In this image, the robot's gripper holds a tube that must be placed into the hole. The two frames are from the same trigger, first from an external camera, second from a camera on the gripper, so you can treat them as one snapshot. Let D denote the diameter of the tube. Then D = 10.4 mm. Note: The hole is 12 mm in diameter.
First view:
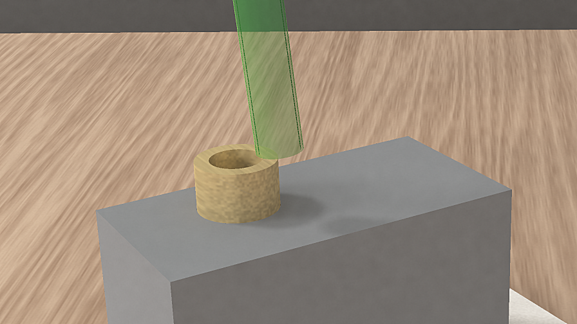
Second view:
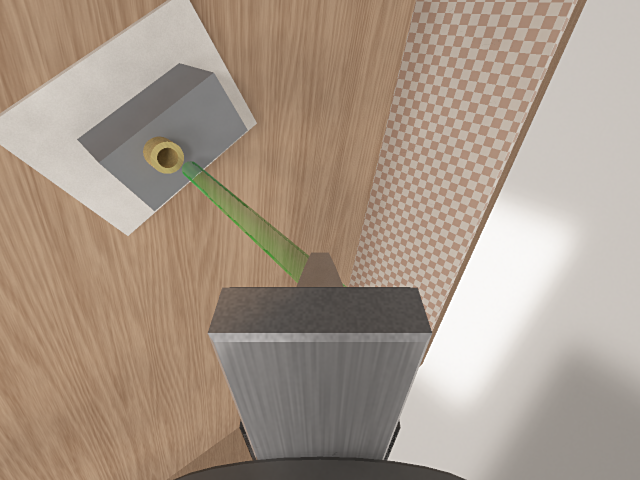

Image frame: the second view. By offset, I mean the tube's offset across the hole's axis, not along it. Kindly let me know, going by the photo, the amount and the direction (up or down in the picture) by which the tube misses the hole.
Down, 8.7 mm
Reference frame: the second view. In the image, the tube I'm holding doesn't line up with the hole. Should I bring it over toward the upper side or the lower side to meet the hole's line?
upper
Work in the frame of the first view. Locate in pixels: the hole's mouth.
(235, 158)
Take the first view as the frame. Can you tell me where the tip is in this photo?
(279, 150)
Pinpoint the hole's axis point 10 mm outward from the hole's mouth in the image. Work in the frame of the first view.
(233, 116)
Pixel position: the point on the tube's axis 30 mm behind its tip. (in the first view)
(260, 14)
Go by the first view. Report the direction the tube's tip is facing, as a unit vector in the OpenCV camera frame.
[0.13, 0.93, 0.34]
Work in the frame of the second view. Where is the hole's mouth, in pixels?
(167, 158)
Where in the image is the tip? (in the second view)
(190, 169)
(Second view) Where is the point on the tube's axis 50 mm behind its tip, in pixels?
(225, 200)
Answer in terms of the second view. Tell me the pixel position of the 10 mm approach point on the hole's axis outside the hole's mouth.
(175, 163)
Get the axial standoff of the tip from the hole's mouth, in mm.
4.6 mm
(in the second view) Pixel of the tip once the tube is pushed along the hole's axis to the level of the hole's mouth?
(187, 167)
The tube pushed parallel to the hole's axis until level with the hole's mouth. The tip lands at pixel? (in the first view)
(280, 170)
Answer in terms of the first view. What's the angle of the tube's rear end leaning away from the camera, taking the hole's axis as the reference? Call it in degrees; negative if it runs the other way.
1
